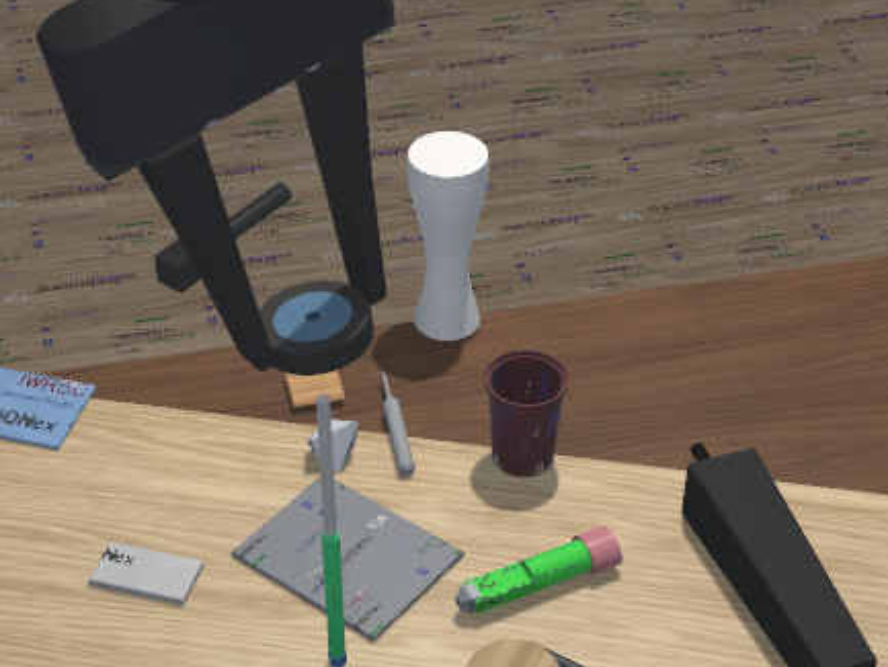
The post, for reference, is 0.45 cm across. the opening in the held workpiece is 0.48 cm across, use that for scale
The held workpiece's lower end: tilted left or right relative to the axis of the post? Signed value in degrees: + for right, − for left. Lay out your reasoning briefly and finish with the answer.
Lower end at (317, 339)
10 mm back along its center line: (312, 314)
If it were straight, that would be at (316, 315)
The difference has a component of 3.9 px left
At about 3.2 px/mm, that's 3.9 / 3.2 = 1.2 mm
Its rear end leans asin(1.2 / 10) = 7° that way, so its lower end points right
=> 7
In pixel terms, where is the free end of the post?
(323, 396)
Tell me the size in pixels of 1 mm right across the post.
3.1
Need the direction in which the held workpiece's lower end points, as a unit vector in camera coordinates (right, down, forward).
[0.12, 0.74, 0.67]
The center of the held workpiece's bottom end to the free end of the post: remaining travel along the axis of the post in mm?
23.0 mm
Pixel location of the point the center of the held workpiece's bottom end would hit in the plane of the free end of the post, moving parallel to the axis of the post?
(320, 393)
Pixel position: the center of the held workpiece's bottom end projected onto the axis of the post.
(320, 342)
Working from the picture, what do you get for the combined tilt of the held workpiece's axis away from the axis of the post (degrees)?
7 deg
